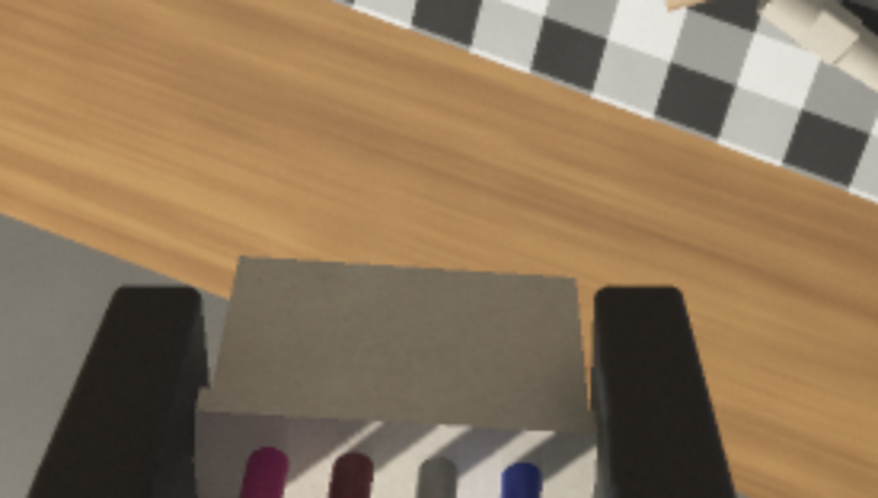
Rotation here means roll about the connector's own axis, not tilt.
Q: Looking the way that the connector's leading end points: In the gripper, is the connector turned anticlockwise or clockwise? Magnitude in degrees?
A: Clockwise, 6°
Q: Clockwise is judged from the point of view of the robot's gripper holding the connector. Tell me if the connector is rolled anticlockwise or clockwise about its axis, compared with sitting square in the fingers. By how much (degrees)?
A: Clockwise, 6°
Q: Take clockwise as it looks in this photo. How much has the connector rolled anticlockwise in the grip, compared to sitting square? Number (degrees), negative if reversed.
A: -6
